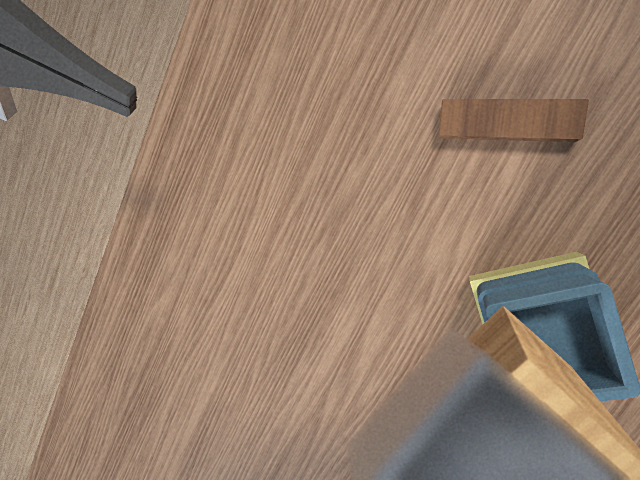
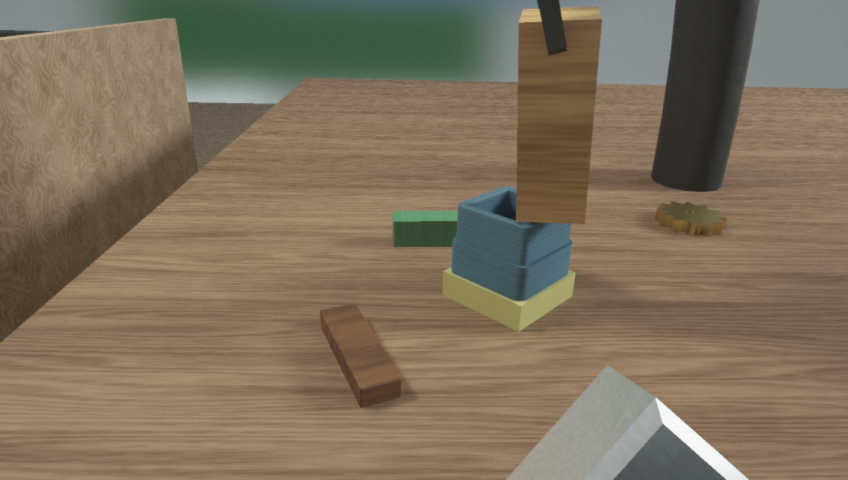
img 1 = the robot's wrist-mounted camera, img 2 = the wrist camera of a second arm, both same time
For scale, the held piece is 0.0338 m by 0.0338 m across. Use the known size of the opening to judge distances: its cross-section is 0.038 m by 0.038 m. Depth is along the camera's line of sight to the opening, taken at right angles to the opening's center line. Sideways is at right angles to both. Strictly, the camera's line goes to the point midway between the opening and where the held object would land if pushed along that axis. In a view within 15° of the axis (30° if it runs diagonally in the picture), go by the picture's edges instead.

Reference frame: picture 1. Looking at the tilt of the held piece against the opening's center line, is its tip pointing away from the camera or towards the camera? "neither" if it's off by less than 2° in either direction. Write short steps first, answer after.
Tip at (505, 362)
10 mm back along its center line: (507, 368)
If it were straight, that would be at (508, 371)
The difference has a component of 3.7 px towards the camera
At about 2.55 px/mm, that's 3.7 / 2.55 = 1.5 mm
Its rear end leans asin(1.5 / 10) = 9° that way, so its tip points away from the camera
=> Away
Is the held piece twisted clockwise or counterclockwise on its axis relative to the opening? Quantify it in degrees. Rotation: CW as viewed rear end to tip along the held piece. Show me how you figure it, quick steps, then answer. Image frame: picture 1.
Across its tip, its midline runs from (476, 388) to (536, 335)
Matched to the opening, that would run from (464, 368) to (549, 355)
So it's rolled about 32° counterclockwise
=> 32° counterclockwise
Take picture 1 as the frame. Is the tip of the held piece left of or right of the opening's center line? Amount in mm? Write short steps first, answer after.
Tip at (505, 362), opening at (559, 349)
Gap along the axis ≈ 4.4 mm
Pushed straight in, it lands at (504, 358)
Its miss has a component of 54.0 px left
Scale that way ≈ 2.53 px/mm
Offset = 54.0 / 2.53 = 21.3 mm
=> 21.3 mm left
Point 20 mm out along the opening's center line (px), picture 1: (572, 369)
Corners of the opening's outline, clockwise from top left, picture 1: (498, 315), (598, 296), (625, 387), (523, 399)
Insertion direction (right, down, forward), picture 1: [0.33, -0.10, 0.94]
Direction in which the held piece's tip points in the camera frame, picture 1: [0.38, 0.04, 0.93]
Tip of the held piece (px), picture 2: (550, 207)
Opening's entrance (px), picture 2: (516, 204)
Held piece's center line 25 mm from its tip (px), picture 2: (552, 163)
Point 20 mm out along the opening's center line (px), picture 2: (519, 170)
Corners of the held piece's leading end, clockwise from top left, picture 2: (520, 192), (582, 194), (584, 223), (516, 221)
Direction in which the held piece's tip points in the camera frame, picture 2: [0.07, 0.86, 0.51]
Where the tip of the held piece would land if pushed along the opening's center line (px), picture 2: (549, 215)
